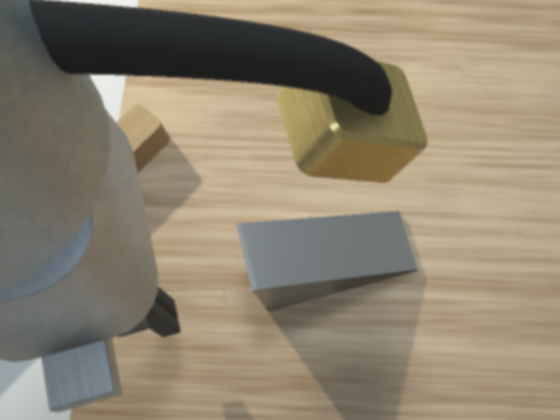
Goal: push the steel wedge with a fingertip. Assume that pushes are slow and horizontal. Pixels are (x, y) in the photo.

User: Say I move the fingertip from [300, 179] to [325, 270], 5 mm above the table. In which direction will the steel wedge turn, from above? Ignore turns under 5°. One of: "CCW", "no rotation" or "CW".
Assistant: CW
